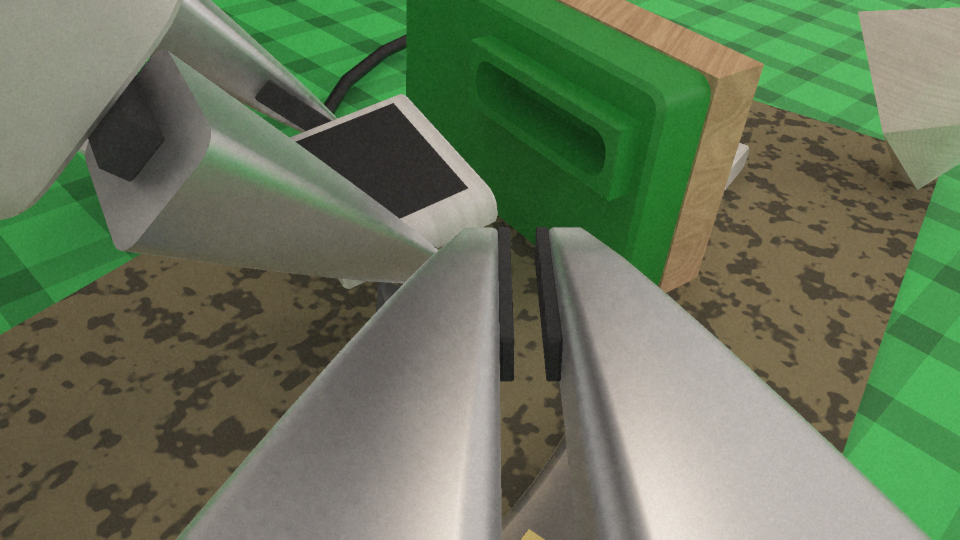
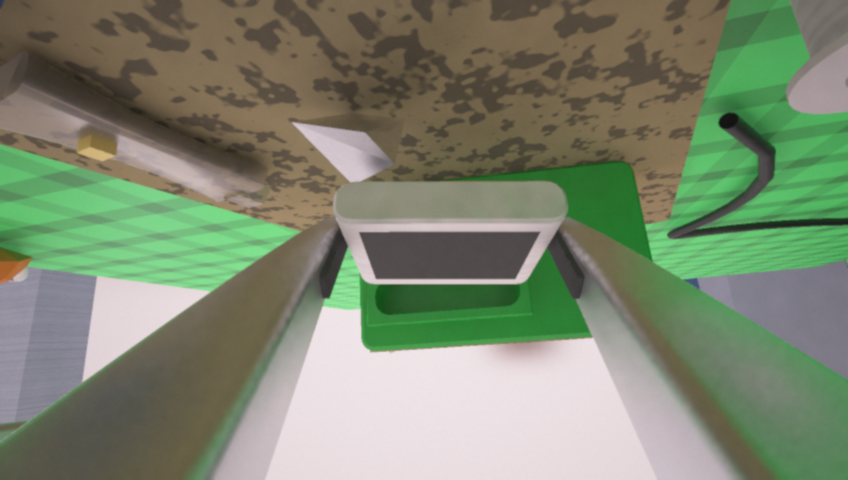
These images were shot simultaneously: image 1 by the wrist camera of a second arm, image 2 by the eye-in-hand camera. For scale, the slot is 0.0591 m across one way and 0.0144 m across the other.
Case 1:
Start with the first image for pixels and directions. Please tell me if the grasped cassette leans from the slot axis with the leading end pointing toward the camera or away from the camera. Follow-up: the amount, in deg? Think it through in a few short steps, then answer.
If it were straight, the grasped cassette would be seen about 60° from end-on
It's seen about 72° from end-on
Its back end leans 72 - 60 = 12° away from the camera, so its leading end points toward the camera
So: toward, 12 degrees
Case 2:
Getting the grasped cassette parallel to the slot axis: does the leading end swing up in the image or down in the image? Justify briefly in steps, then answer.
Leading end at (447, 153)
20 mm back along its center line: (382, 180)
If it were straight, that would be at (385, 172)
The difference has a component of 7.2 px down in the image
At about 3.75 px/mm, that's 7.2 / 3.75 = 1.9 mm
Its back end leans asin(1.9 / 20) = 5° that way, so its leading end points up in the image
So: down
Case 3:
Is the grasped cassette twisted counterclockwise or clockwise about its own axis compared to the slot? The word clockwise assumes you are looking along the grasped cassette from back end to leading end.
clockwise
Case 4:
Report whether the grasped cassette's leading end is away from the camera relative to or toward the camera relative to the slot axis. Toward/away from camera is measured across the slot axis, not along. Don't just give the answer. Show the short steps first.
Leading end at (447, 153), slot at (535, 115)
Gap along the axis ≈ 29.8 mm
Pushed straight in, it lands at (529, 127)
Its miss has a component of 9.1 px away from the camera
Scale that way ≈ 2.03 px/mm
Offset = 9.1 / 2.03 = 4.5 mm
So: away
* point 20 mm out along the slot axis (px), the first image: (480, 132)
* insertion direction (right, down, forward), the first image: [0.80, -0.33, 0.49]
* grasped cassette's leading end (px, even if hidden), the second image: (444, 267)
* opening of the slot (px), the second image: (446, 292)
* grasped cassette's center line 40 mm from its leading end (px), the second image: (449, 207)
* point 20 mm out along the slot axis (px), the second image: (442, 286)
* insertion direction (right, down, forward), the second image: [0.12, 0.24, 0.96]
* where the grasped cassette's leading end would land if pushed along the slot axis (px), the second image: (450, 280)
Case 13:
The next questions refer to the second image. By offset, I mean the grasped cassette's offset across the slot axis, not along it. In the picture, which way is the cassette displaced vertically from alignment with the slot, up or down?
Up
